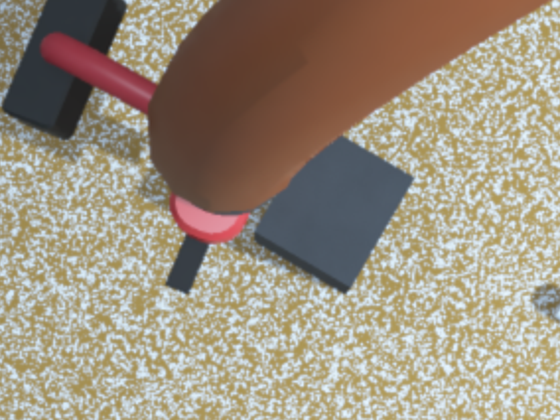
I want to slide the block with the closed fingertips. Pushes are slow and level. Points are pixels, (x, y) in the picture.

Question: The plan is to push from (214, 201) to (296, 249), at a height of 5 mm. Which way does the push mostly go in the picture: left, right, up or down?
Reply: right

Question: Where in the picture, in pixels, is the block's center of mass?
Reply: (332, 211)

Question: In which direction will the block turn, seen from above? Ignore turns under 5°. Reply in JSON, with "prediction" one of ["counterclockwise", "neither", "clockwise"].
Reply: {"prediction": "counterclockwise"}
